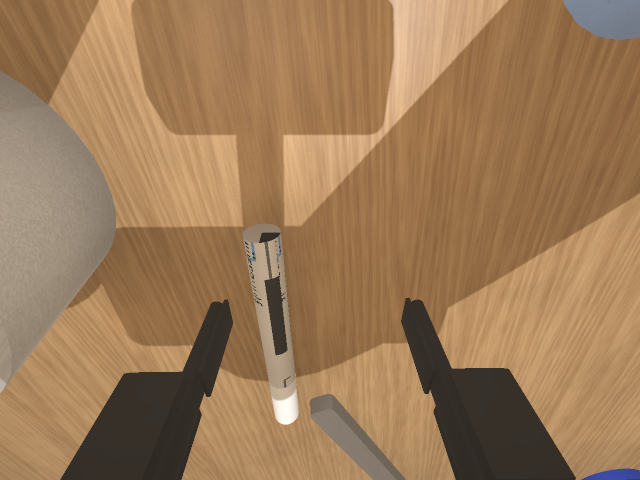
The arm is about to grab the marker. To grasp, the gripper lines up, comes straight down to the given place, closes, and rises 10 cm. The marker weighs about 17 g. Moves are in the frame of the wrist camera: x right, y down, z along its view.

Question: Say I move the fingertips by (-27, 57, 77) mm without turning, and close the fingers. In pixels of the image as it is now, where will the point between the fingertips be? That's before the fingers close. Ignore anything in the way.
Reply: (272, 375)

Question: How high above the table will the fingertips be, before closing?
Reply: 8 mm

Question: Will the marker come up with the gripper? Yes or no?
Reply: Yes

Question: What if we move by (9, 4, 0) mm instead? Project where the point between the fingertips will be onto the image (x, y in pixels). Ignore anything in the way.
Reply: (343, 323)

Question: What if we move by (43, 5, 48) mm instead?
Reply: (402, 296)
